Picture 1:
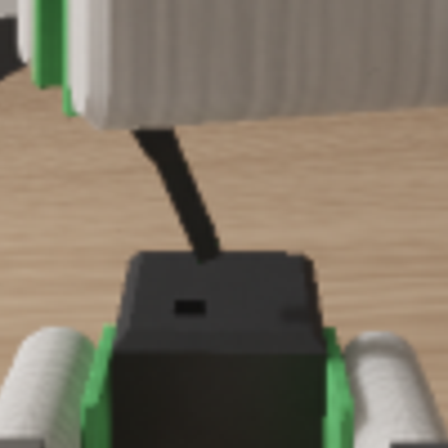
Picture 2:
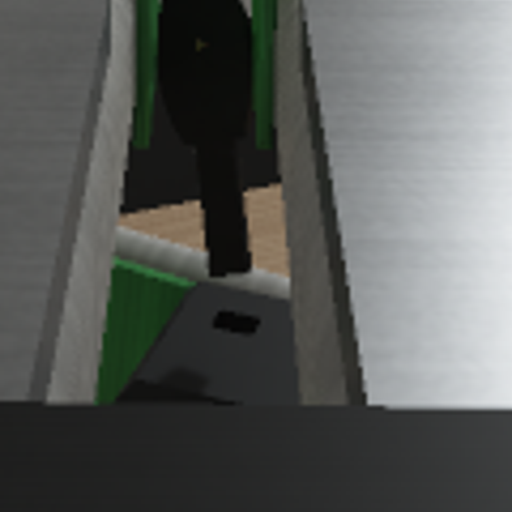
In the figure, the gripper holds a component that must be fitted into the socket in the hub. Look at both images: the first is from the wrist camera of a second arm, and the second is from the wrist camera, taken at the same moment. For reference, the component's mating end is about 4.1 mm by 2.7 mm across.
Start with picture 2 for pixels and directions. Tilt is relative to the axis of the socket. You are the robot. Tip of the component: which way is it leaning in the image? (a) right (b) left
a
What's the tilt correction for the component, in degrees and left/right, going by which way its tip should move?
9° left
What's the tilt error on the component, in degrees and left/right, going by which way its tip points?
9° right
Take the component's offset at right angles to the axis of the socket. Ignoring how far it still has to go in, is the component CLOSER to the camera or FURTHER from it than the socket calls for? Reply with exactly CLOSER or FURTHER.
CLOSER
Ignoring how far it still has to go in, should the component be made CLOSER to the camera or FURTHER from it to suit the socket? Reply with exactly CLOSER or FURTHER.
FURTHER
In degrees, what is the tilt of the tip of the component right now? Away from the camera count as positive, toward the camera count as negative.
-24°
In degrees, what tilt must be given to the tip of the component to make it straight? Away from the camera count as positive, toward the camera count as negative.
+24°
